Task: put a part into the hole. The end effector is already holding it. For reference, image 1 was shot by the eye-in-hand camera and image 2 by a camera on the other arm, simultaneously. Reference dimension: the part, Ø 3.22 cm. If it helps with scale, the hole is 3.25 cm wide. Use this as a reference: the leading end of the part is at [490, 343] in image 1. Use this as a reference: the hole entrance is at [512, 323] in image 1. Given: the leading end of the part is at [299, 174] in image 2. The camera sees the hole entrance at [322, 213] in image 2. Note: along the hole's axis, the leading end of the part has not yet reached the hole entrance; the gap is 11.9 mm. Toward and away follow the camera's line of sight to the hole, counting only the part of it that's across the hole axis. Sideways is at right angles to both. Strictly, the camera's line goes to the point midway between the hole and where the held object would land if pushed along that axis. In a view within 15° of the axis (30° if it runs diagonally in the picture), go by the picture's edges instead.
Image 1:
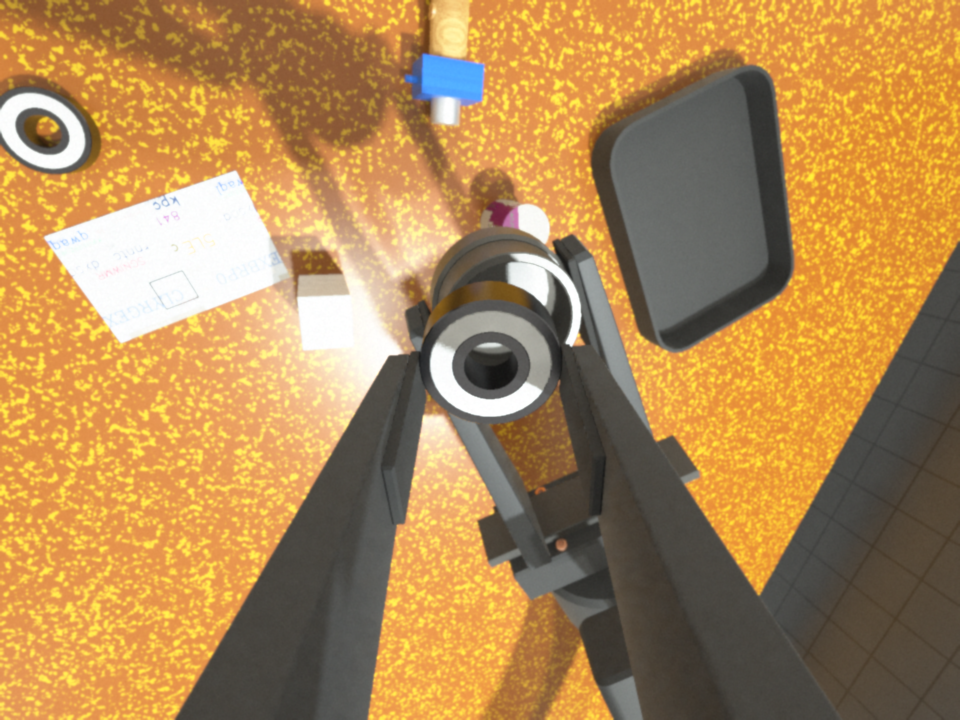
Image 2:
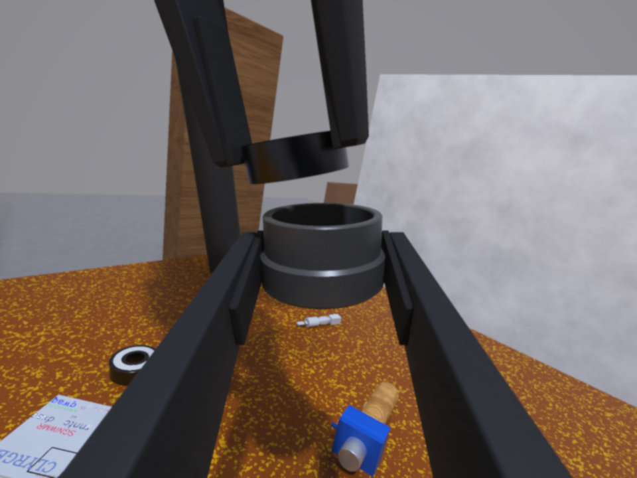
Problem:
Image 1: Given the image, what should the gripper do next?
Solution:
Tilt the part's tail end 9° right, pivoting on its leading end. Move the part 7.4 mm right and 3.2 mm away from the camera. Then slide it straight in.

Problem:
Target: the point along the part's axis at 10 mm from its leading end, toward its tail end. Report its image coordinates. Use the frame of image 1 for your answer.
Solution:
[490, 364]

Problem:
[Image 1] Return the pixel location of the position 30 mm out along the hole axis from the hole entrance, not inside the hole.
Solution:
[541, 376]

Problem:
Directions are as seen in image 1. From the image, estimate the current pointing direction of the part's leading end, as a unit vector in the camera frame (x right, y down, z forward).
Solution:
[-0.02, -0.50, 0.86]

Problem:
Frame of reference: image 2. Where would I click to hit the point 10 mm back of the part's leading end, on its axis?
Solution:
[293, 142]

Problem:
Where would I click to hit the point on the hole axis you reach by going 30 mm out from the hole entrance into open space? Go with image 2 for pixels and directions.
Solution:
[322, 113]

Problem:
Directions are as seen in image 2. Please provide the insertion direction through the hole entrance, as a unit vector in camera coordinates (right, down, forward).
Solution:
[0.00, 0.95, 0.30]

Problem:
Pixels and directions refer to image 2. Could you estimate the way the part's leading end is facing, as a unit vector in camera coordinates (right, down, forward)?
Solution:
[0.16, 0.95, 0.28]

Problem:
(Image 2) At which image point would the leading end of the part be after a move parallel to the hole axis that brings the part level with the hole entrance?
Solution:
[300, 211]

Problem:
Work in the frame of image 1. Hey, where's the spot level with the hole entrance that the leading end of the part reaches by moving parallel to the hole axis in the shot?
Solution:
[482, 325]

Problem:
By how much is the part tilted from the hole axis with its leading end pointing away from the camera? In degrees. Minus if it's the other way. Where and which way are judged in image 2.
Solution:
-1
